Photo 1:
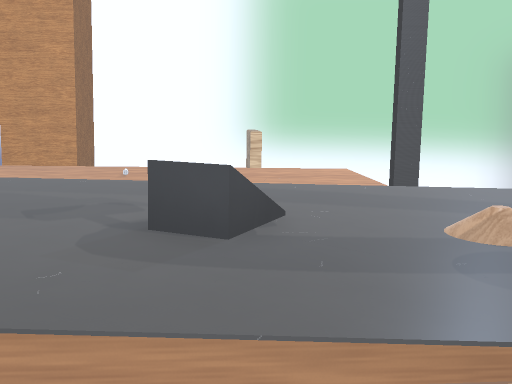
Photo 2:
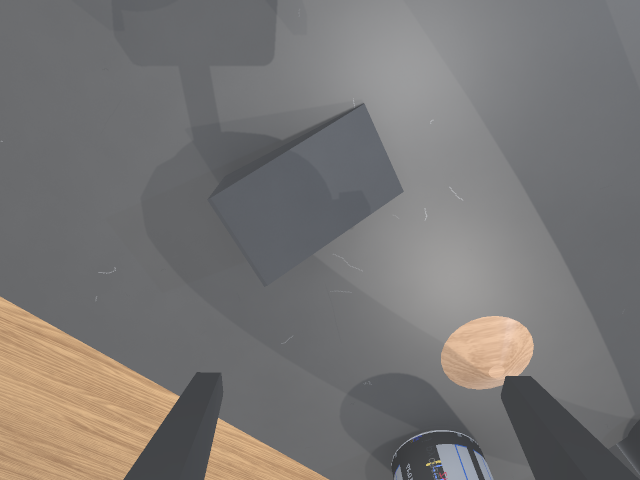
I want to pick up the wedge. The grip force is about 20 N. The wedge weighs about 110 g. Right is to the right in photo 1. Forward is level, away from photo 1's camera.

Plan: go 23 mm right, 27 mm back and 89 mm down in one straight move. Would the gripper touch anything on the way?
No
